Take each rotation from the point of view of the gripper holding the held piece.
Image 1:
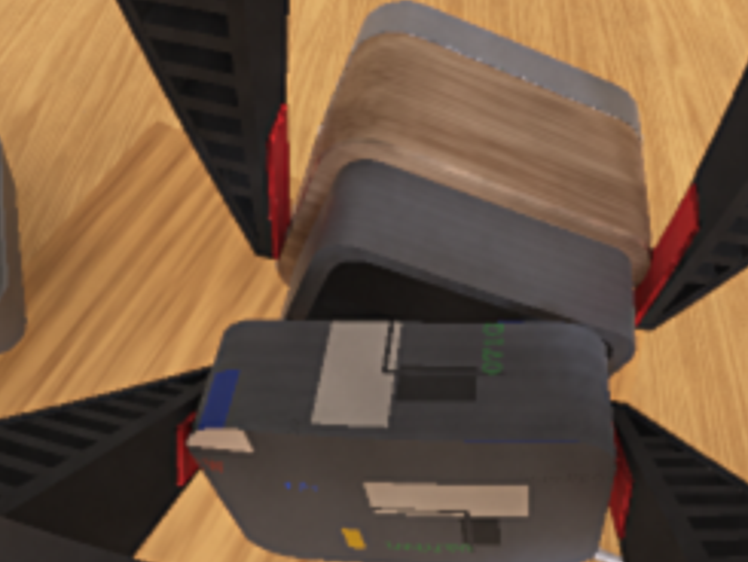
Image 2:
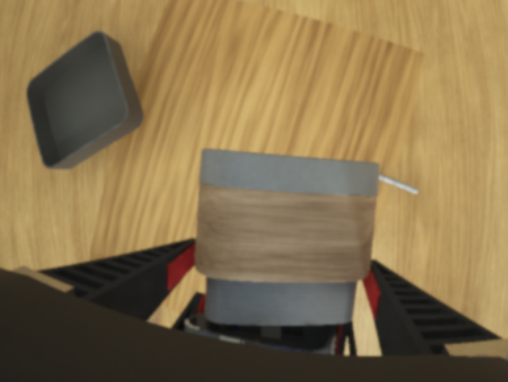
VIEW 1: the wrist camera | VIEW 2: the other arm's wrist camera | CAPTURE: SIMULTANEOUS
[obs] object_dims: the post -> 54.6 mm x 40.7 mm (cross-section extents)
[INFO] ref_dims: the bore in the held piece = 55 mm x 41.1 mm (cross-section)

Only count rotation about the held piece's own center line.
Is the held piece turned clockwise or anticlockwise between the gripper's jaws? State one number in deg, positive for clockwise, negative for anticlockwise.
-5
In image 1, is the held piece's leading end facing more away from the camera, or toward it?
away
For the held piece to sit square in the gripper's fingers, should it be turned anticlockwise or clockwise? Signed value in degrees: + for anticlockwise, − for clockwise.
-5
